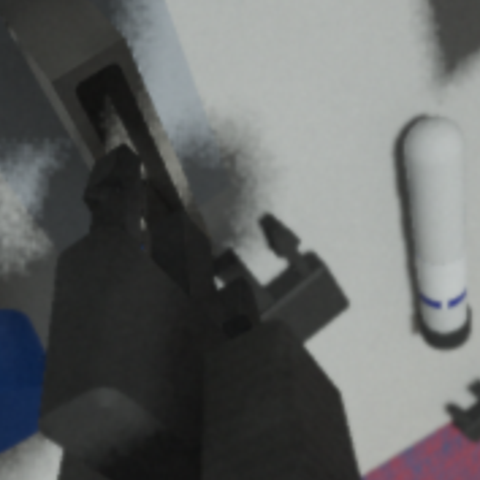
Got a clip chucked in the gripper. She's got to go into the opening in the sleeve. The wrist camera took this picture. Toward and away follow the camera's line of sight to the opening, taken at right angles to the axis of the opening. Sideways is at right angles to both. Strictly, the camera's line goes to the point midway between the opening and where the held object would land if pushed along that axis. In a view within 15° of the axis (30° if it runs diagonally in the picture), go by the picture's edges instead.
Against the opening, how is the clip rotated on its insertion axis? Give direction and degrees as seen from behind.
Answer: Anticlockwise 15°
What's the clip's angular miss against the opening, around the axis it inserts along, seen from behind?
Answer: 15 degrees counterclockwise
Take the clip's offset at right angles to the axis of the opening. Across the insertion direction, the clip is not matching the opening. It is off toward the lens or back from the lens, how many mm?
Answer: Back from the lens, 6.5 mm.
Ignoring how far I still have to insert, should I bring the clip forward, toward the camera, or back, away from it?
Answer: I should bring it forward.
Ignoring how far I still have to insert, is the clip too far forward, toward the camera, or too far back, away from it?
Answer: It's too far back.
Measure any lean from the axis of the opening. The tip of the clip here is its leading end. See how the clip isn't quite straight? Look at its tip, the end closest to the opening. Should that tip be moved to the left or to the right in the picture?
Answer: Left
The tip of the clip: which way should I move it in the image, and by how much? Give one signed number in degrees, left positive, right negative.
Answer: 18°
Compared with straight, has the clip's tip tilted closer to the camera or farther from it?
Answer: Farther from the camera.
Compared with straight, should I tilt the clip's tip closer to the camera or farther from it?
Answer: Closer to the camera.
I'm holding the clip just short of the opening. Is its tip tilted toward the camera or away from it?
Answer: Away from the camera.
